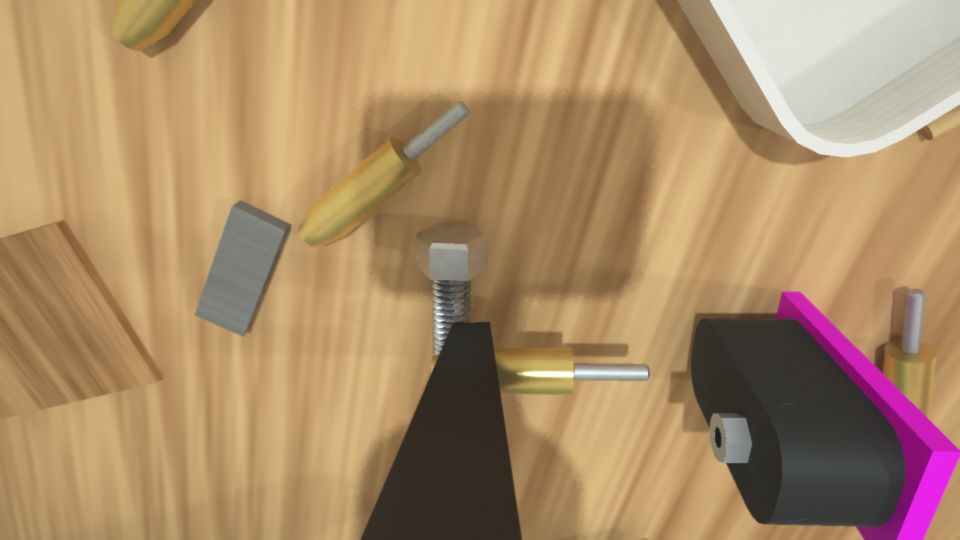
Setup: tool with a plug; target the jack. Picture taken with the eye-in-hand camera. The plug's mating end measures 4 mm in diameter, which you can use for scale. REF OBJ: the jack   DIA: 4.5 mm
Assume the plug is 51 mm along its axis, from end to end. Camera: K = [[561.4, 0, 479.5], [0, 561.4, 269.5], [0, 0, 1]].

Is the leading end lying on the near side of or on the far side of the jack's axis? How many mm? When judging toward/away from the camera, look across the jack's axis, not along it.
far side, 7.7 mm

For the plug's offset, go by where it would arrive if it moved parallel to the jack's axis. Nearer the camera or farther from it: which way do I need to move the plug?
Nearer the camera.

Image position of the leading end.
(648, 372)

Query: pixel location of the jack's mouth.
(718, 437)

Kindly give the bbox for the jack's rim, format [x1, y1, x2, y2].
[714, 426, 721, 448]

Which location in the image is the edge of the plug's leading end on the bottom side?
(648, 378)

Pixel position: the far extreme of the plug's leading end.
(647, 372)

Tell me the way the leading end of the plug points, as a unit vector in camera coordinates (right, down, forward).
[1.00, 0.00, -0.06]

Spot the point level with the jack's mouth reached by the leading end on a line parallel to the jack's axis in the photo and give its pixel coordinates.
(701, 372)

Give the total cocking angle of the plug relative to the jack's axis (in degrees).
0°
